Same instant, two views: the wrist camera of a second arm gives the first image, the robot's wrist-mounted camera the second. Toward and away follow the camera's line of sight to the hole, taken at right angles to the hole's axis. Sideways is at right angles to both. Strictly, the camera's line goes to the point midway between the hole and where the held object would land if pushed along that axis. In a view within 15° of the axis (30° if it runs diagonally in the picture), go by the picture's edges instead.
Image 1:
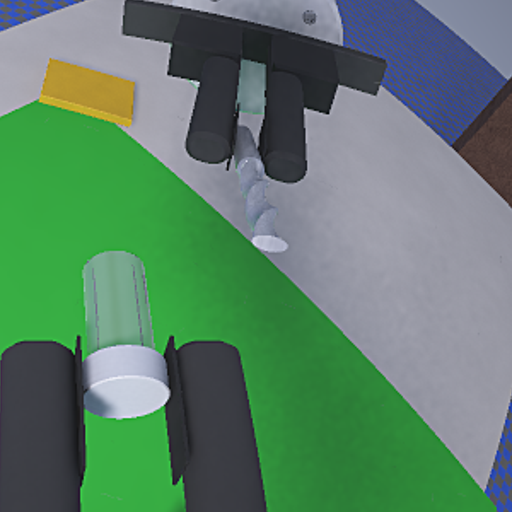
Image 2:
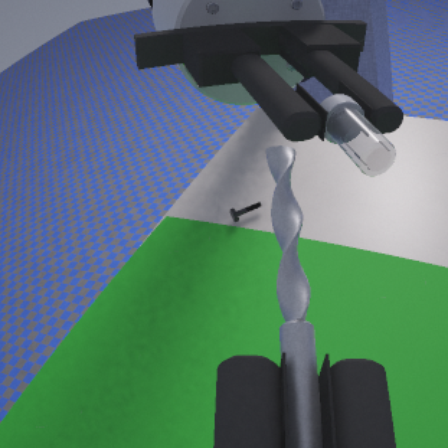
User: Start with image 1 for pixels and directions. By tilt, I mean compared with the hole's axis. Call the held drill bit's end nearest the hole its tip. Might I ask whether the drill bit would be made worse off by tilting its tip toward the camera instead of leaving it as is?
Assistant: Yes
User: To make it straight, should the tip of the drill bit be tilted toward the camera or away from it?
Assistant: The tip should be tilted 25° away from the camera.
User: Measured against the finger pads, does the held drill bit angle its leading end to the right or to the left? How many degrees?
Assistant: right, 4°
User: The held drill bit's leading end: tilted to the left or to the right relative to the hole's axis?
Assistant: left
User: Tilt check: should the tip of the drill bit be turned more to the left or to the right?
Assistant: right
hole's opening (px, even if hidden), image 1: (113, 269)
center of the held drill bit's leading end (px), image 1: (269, 243)
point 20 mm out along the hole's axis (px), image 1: (104, 192)
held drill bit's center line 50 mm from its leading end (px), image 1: (248, 161)
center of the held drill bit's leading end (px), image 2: (280, 149)
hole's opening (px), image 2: (378, 159)
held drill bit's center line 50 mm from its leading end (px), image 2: (299, 364)
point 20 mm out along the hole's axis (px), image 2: (419, 205)
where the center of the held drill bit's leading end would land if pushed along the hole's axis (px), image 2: (278, 147)
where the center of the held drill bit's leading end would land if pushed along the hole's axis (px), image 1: (271, 248)
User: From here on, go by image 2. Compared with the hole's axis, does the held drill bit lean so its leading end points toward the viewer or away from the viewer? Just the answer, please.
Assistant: toward
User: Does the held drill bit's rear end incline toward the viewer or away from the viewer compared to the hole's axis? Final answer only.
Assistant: away
